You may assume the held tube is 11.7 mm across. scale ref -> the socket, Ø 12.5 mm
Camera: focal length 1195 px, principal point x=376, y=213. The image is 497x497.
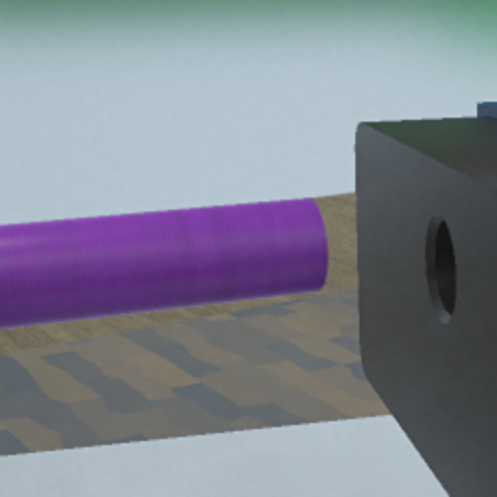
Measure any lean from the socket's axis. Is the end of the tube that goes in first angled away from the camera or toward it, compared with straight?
away

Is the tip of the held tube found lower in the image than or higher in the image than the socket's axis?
higher

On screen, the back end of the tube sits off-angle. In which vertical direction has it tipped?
Down

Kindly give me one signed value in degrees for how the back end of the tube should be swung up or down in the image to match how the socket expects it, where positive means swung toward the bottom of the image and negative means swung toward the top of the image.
-2°

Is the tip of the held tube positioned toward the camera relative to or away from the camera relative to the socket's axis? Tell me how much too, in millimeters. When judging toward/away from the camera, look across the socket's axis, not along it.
4.5 mm toward

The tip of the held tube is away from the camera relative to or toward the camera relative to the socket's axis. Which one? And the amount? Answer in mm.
4.5 mm toward
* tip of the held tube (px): x=311, y=244
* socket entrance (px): x=440, y=268
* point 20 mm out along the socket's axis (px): x=288, y=279
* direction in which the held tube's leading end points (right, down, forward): [0.92, -0.09, 0.37]
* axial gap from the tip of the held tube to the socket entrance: 17.5 mm
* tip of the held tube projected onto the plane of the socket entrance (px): x=447, y=235
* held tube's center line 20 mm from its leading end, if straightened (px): x=148, y=256
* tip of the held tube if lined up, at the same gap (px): x=308, y=278
